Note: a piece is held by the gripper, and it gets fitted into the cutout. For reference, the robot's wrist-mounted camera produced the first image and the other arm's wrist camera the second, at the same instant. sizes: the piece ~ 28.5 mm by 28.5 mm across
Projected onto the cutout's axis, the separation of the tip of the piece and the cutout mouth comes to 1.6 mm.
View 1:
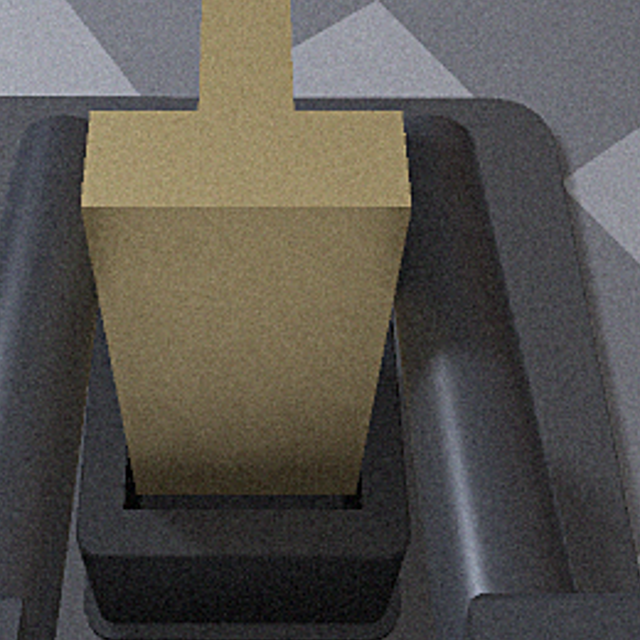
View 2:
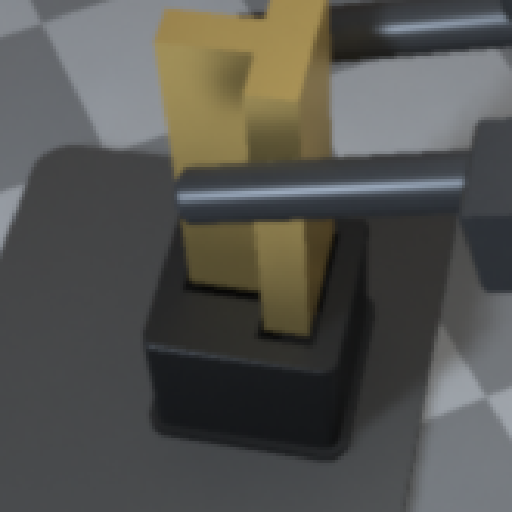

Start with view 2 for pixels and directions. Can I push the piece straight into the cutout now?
Yes. It's lined up and straight, so push it straight in.
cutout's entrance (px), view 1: (243, 391)
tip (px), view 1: (246, 387)
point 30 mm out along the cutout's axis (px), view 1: (244, 292)
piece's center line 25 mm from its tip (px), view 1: (246, 306)
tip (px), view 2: (257, 274)
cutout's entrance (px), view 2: (257, 279)
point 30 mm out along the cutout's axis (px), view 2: (249, 193)
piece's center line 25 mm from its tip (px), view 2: (251, 203)
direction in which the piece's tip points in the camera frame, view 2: [0.08, 0.53, 0.84]
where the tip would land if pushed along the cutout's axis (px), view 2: (258, 278)
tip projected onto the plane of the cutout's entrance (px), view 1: (246, 392)
